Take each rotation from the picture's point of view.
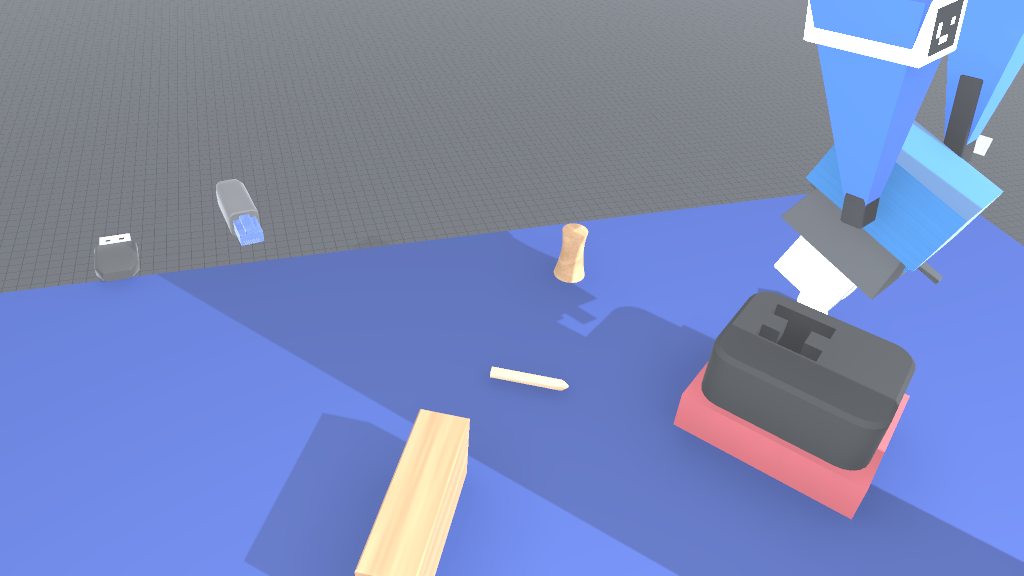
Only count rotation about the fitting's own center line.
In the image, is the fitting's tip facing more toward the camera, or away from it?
away

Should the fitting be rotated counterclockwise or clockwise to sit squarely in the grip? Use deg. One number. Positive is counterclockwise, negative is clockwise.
-4
